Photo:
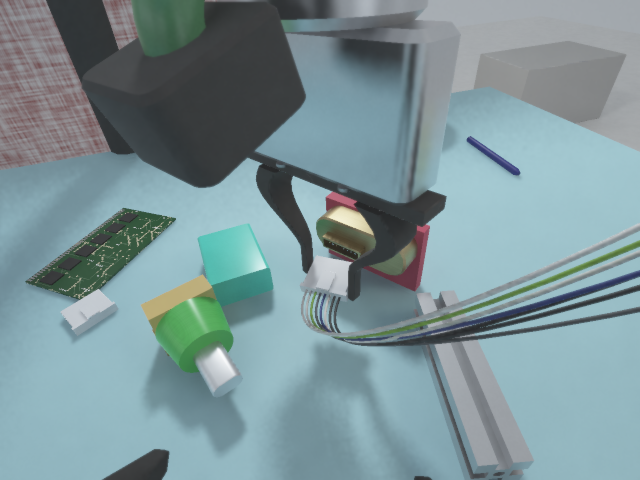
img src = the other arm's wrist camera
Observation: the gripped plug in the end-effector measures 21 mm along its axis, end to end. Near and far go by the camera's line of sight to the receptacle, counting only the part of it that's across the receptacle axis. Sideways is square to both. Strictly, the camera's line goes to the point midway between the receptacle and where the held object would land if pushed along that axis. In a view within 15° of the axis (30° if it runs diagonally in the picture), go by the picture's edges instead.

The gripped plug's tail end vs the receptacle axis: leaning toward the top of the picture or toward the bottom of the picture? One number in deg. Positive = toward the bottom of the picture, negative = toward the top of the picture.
18
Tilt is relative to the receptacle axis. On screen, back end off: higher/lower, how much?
Lower, 18°
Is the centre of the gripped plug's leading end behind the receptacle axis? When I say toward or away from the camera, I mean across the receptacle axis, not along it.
no
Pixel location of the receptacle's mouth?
(340, 249)
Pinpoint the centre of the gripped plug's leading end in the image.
(336, 261)
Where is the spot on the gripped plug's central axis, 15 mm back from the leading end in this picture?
(326, 284)
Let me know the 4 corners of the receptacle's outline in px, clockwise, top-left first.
(323, 238), (357, 253), (357, 260), (324, 245)
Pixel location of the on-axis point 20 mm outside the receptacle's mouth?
(318, 269)
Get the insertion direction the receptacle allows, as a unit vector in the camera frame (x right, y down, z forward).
[0.60, -0.53, 0.60]
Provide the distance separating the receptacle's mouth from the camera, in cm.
20.9 cm
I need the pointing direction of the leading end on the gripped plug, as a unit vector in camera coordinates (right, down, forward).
[0.36, -0.72, 0.59]
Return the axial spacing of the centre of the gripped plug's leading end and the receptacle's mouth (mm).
13
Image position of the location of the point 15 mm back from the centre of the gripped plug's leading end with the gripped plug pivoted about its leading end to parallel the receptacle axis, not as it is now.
(319, 278)
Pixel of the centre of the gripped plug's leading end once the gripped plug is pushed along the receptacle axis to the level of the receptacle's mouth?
(350, 248)
